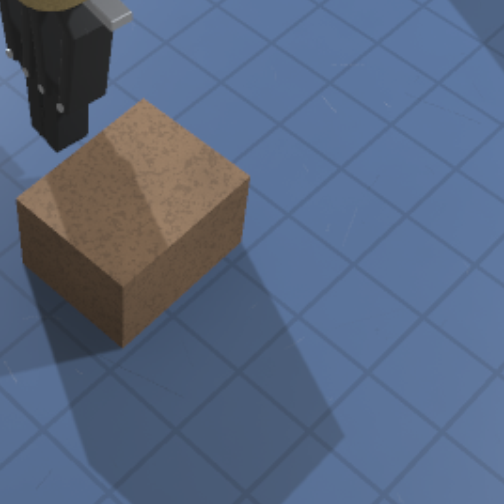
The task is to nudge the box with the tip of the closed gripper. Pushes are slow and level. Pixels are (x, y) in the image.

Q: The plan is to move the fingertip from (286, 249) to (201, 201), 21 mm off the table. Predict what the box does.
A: It slides, and turns counterclockwise by about 30° (seen from above).
